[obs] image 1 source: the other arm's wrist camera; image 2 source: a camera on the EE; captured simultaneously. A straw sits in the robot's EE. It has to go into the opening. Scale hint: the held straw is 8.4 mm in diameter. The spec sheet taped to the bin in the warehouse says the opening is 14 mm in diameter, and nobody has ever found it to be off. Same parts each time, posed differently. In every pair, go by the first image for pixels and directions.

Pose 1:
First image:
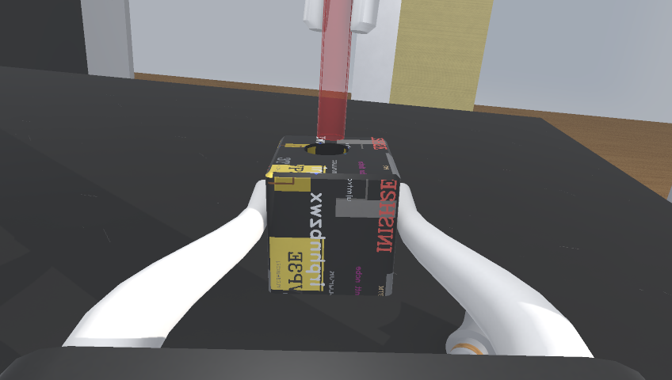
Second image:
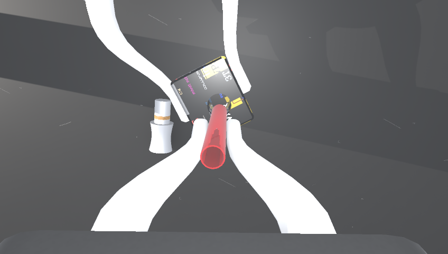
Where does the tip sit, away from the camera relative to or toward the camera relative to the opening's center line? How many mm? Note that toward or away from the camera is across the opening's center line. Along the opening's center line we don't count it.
away, 2.7 mm

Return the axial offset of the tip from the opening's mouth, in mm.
3.0 mm

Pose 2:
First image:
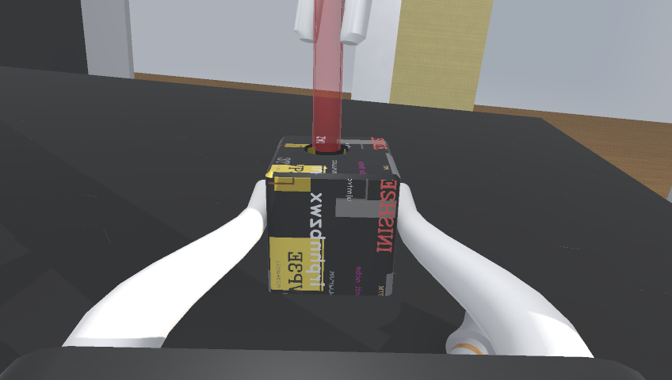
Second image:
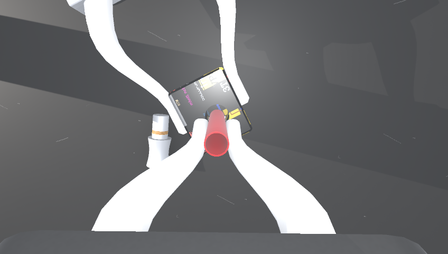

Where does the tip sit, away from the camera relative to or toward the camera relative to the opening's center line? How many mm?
0.0 mm

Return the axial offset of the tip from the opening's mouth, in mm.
0.2 mm
